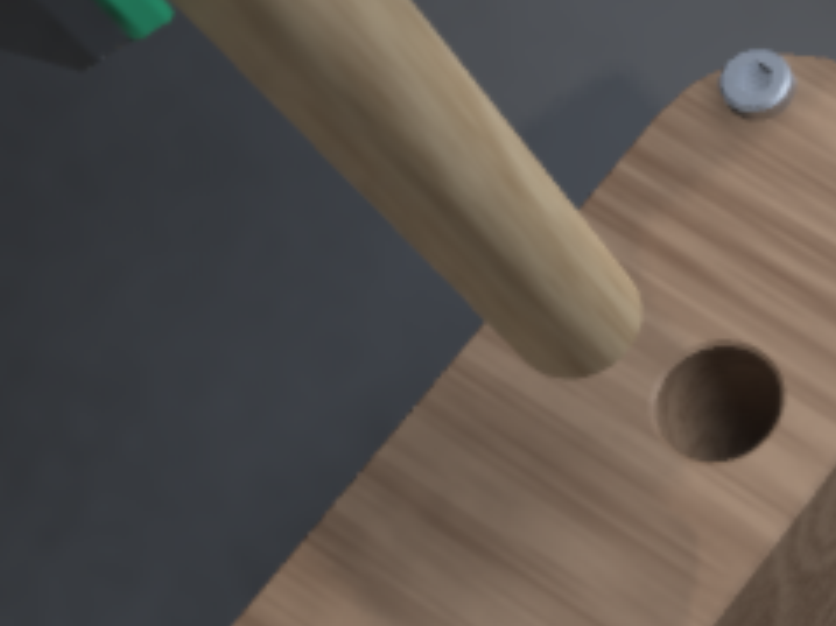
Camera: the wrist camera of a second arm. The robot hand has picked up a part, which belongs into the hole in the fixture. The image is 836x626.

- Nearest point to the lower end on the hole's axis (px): x=630, y=286
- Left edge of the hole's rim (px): x=654, y=402
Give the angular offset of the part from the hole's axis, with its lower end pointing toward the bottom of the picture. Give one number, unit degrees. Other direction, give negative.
-2
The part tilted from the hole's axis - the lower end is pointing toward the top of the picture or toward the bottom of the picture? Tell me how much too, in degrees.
2 deg up
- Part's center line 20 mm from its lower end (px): x=449, y=174
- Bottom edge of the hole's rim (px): x=711, y=460
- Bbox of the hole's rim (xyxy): [654, 344, 780, 460]
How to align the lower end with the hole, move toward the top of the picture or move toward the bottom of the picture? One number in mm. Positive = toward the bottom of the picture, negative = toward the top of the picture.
-2
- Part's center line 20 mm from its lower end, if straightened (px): x=446, y=162
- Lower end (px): x=575, y=317
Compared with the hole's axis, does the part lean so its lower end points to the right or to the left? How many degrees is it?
1 deg left
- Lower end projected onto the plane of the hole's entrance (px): x=669, y=429
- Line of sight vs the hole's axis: 29 deg
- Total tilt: 2 deg
